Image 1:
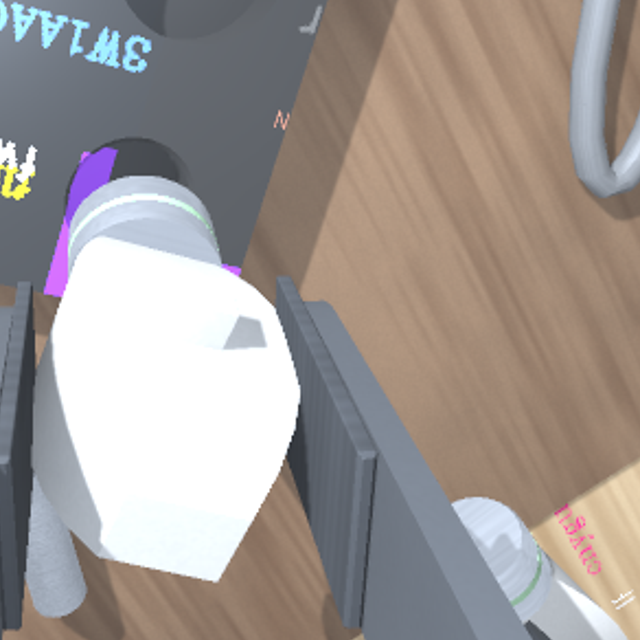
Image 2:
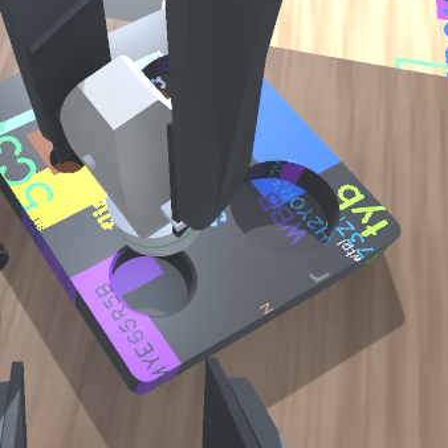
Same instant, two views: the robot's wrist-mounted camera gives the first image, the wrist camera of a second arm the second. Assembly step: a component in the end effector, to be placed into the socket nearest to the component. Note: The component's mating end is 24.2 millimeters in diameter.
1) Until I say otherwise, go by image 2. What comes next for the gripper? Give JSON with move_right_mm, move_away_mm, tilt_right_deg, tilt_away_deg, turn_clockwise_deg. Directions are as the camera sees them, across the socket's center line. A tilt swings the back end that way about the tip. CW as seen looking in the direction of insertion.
{"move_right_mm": 2.9, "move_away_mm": -4.6, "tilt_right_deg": 15, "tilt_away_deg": 9, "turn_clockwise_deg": 0}

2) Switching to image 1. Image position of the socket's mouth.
[130, 203]

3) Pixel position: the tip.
[140, 234]

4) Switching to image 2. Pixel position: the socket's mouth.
[153, 276]

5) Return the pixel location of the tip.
[160, 217]

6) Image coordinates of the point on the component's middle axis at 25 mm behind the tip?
[145, 173]

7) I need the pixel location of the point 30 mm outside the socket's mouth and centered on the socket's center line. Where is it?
[168, 229]

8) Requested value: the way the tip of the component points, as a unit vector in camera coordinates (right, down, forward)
[0.29, 0.37, 0.88]

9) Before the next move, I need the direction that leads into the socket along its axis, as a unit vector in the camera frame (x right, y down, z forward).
[0.01, 0.45, 0.89]

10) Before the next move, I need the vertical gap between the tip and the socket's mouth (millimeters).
27.4

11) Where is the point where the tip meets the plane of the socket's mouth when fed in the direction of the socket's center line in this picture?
[147, 261]

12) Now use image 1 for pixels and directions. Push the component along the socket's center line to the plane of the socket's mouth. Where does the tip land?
[108, 190]
